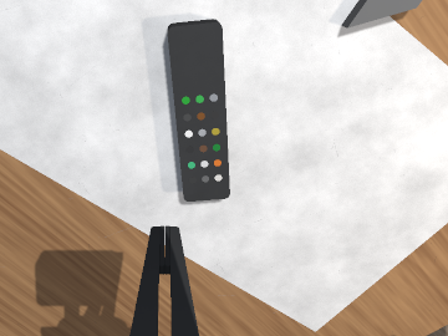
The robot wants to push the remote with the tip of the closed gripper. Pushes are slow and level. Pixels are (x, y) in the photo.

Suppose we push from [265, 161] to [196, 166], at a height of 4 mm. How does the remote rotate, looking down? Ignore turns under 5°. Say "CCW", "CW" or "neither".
CW
